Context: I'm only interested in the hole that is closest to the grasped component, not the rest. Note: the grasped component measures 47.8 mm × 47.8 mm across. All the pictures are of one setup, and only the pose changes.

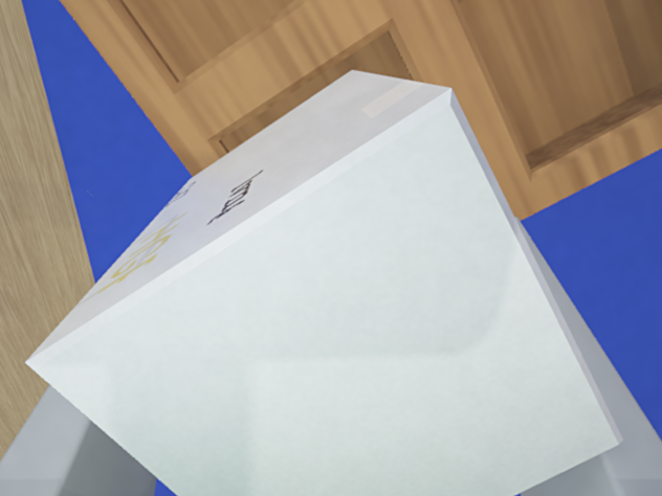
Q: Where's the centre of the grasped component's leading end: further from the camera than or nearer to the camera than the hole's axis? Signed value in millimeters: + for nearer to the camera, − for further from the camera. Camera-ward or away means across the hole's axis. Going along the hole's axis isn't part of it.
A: -3.6

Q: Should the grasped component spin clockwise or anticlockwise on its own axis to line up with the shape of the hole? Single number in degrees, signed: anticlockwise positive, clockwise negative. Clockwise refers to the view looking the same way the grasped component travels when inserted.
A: -1
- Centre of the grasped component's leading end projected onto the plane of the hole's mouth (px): [323, 186]
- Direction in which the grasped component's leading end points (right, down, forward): [-0.08, -0.39, 0.92]

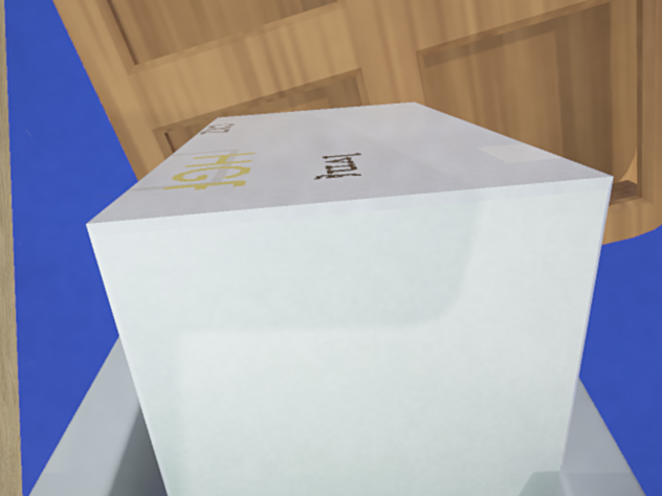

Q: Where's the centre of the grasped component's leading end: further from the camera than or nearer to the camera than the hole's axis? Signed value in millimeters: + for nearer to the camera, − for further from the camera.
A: +6.1

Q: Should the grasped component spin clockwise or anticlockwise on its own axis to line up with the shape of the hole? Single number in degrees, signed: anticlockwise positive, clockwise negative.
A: +12
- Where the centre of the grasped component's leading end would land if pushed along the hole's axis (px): [325, 188]
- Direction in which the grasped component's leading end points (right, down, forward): [-0.09, -0.39, 0.92]

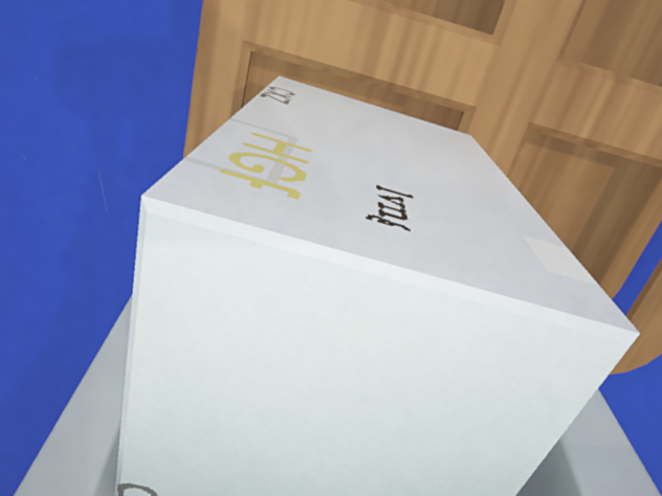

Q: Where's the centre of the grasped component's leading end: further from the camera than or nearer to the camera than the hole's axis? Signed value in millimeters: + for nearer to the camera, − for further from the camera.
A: -0.9

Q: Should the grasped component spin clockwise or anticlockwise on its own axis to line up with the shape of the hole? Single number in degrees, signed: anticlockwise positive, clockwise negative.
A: +1
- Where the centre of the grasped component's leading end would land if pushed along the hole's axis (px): [347, 191]
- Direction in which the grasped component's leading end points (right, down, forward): [0.04, -0.47, 0.88]
